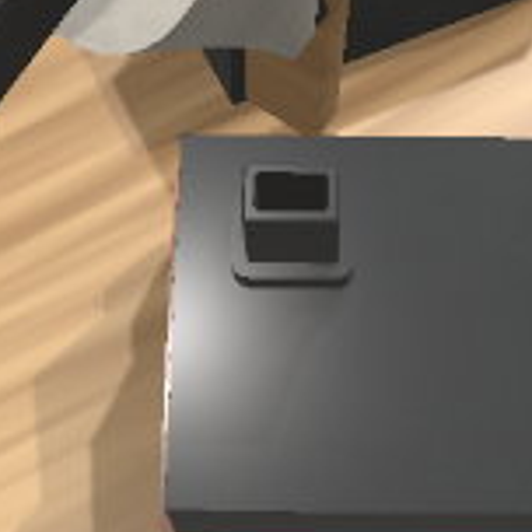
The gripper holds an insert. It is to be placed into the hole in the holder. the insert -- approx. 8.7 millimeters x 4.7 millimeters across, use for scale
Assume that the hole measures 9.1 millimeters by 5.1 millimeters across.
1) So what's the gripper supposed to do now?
Swing the insert's back end 3° left and 3° closer to the camera, pivoting on its tip. Turn it 34° counterclockwise, as seen from its back end. Move the insert 1 mm left and 3 mm farther from the camera. Then push it straight in.
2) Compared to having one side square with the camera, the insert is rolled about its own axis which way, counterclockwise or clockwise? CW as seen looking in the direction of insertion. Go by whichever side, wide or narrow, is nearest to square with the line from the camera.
Clockwise
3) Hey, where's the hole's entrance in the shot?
(291, 192)
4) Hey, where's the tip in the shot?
(292, 103)
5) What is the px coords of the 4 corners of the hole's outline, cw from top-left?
(253, 171), (329, 172), (328, 212), (252, 211)
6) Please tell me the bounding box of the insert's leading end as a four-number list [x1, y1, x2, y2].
[244, 65, 340, 142]
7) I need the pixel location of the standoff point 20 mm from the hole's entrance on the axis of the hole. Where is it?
(287, 123)
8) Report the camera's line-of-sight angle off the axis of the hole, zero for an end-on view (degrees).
22°
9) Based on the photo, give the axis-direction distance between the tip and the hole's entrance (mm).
31 mm
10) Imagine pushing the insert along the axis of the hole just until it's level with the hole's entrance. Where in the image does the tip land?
(296, 212)
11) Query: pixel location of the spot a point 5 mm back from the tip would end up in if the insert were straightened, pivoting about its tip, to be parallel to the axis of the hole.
(291, 82)
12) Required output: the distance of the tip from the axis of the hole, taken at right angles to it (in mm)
3 mm
